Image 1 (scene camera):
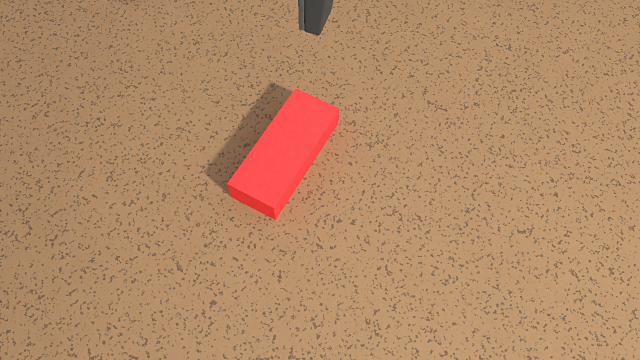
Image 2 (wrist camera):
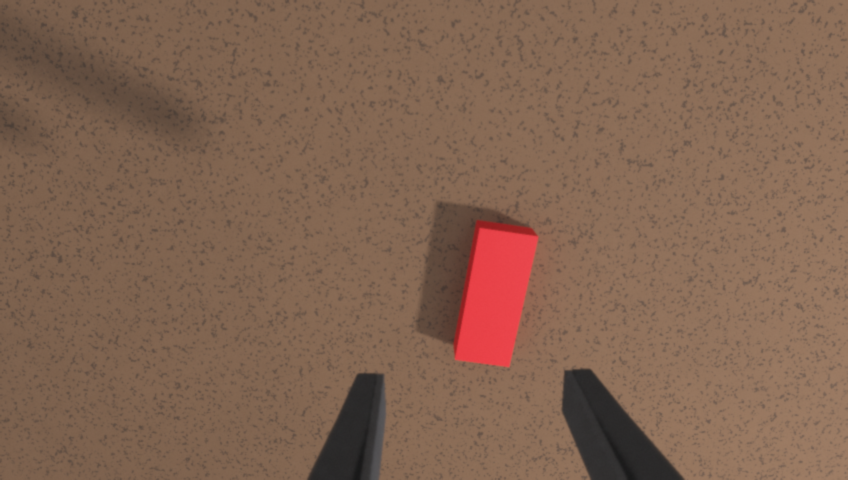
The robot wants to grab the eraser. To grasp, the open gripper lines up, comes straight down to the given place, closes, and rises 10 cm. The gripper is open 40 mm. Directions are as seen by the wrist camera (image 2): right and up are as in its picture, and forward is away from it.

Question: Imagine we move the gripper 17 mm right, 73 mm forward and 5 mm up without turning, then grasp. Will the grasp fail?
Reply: No

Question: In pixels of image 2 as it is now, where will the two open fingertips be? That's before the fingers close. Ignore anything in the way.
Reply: (446, 320) and (555, 317)

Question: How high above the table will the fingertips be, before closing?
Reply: 5 mm

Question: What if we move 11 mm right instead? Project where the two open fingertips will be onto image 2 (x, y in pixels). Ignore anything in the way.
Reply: (435, 393) and (612, 390)

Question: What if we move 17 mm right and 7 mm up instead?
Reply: (462, 364) and (639, 360)

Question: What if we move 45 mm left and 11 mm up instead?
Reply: (187, 343) and (364, 339)

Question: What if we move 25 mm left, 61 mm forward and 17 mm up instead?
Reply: (326, 292) and (442, 290)

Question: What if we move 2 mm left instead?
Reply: (378, 393) and (555, 390)
